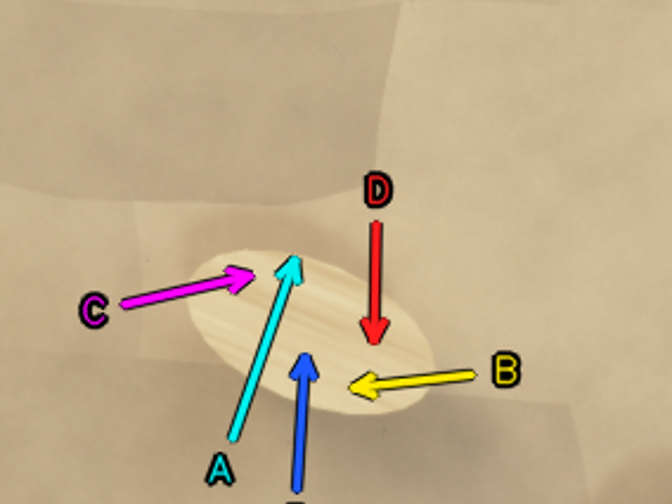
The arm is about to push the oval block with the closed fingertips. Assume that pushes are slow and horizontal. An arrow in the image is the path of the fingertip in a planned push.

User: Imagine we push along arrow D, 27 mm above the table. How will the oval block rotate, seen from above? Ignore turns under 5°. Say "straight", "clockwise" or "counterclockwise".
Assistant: clockwise

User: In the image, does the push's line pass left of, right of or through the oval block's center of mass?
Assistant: Right of it

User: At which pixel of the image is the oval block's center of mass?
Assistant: (308, 331)

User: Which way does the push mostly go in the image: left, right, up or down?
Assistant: down

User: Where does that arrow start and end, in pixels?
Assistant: From (376, 224) to (374, 340)
